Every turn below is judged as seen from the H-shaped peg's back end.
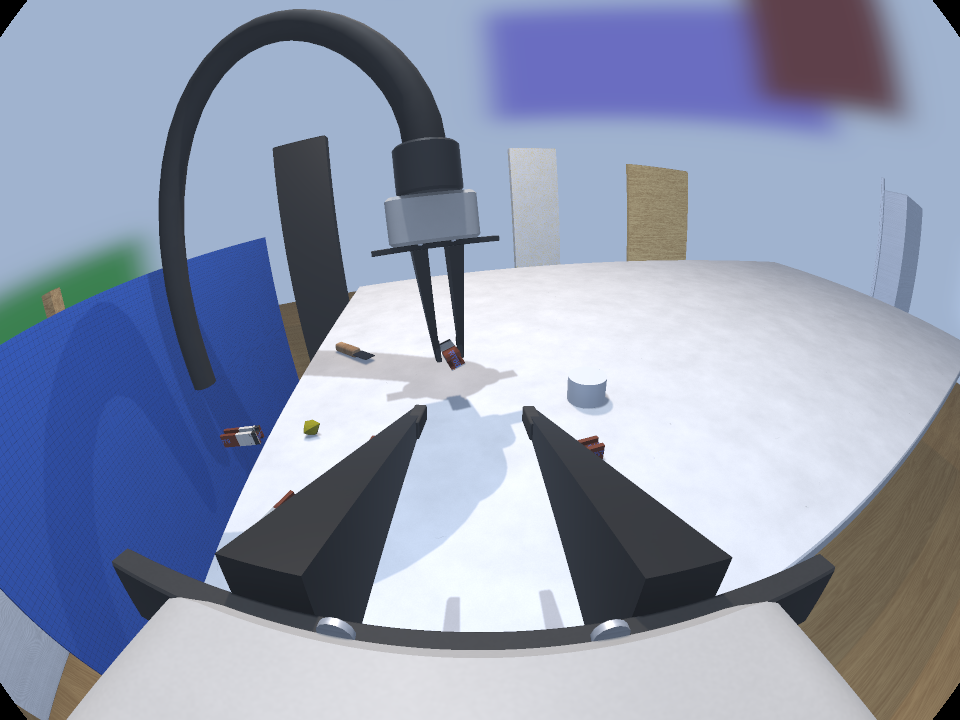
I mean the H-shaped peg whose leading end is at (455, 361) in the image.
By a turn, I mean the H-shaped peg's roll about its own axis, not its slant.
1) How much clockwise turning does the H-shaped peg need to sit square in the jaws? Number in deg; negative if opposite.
-18
